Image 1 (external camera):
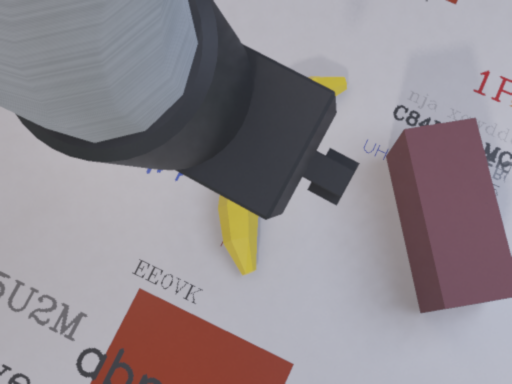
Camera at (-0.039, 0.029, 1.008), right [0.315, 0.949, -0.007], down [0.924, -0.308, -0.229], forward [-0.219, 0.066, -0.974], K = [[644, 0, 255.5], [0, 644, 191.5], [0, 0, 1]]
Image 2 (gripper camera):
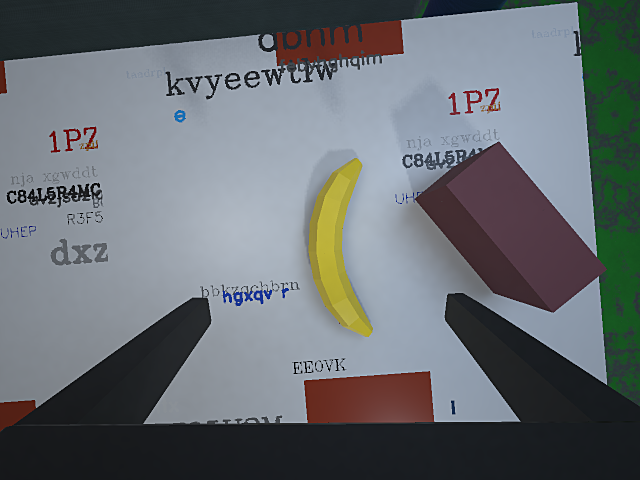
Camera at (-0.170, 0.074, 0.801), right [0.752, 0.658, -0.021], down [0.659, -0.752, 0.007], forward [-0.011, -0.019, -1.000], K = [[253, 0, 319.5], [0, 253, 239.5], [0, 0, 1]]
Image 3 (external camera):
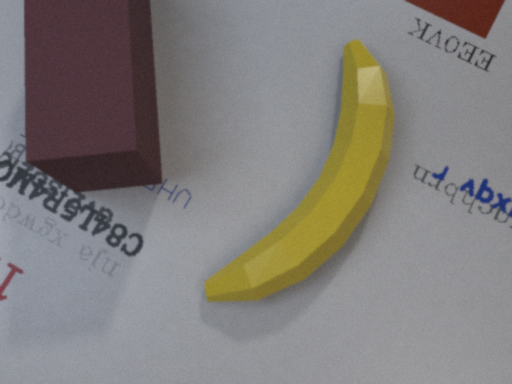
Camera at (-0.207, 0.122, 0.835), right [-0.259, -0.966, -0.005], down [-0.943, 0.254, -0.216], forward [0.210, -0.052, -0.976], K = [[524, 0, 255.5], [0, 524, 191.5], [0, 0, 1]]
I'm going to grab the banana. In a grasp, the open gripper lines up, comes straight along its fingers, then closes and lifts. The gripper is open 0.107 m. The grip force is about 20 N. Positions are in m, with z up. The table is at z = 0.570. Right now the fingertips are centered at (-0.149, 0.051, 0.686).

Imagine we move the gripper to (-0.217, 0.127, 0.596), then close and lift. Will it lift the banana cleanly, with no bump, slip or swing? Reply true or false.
false

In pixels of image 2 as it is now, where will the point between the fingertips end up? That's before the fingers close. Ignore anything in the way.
(324, 150)

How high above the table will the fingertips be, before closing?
0.026 m
